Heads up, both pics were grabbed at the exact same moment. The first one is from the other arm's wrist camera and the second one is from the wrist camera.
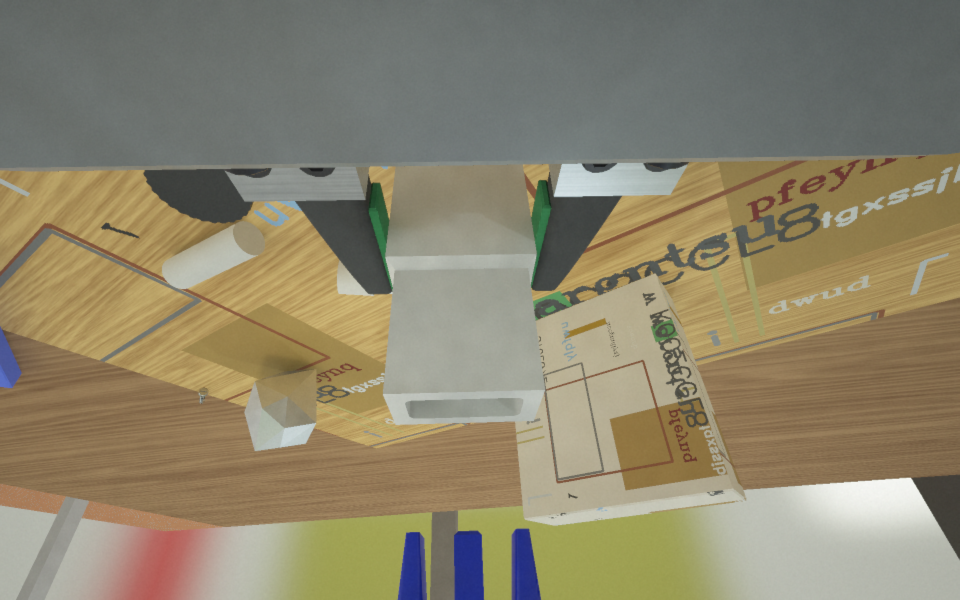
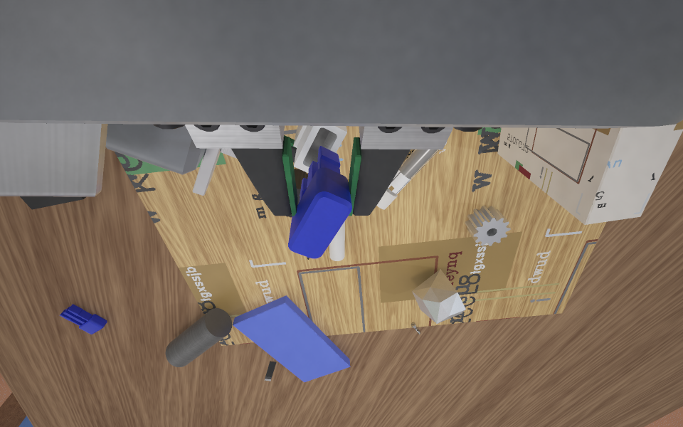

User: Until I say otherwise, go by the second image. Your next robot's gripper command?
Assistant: It's lined up and straight, so guide it straight in.

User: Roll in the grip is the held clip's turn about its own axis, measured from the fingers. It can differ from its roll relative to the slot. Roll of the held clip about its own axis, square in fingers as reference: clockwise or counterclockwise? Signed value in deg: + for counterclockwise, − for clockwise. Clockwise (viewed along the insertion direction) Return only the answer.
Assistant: -27

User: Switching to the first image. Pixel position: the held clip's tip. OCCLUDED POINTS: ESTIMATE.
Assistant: [467, 533]

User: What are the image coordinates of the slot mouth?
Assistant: [464, 408]

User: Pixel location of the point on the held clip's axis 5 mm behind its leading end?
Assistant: [468, 579]

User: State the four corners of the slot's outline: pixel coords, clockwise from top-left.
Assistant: [403, 400], [524, 397], [519, 415], [409, 418]

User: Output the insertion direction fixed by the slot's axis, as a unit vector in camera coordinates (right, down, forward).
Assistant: [-0.03, -0.82, 0.57]

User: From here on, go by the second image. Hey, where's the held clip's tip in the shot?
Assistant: [319, 168]

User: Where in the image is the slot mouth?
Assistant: [319, 149]

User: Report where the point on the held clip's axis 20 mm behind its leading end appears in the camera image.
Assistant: [319, 196]

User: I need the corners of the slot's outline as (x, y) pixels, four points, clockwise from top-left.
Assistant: [320, 126], [338, 135], [318, 171], [301, 163]

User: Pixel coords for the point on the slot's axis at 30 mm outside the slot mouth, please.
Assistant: [319, 185]

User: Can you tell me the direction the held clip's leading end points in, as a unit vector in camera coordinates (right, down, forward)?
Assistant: [-0.04, -0.56, 0.83]

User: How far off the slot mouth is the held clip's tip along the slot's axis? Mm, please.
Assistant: 17.0 mm

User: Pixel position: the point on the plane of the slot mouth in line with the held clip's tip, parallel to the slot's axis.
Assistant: [319, 149]

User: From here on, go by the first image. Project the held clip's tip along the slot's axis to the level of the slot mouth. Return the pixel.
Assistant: [465, 408]
